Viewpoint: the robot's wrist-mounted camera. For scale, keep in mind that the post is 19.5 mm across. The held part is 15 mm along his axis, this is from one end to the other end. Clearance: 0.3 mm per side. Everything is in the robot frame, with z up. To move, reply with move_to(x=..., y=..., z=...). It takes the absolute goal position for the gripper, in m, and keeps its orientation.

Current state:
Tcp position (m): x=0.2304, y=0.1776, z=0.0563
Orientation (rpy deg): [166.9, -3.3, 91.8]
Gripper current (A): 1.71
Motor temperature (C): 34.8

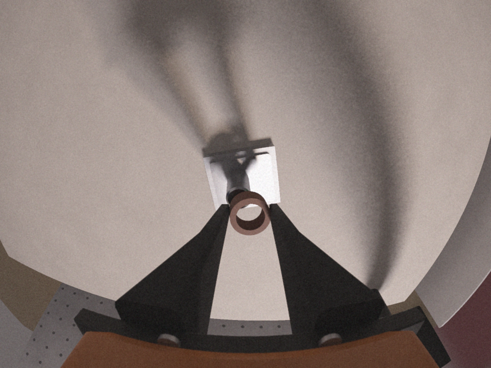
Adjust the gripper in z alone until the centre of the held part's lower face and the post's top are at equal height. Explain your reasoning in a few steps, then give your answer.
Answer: Now at x=0.2304, y=0.1776, z=0.0563
Move by x=0.0000, y=0.0000, z=-0.0031
x: 0.2304 + 0.0000 = 0.2304
y: 0.1776 + 0.0000 = 0.1776
z: 0.0563 - 0.0031 = 0.0532
=> move_to(x=0.2304, y=0.1776, z=0.0532)
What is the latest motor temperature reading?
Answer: 34.8 C
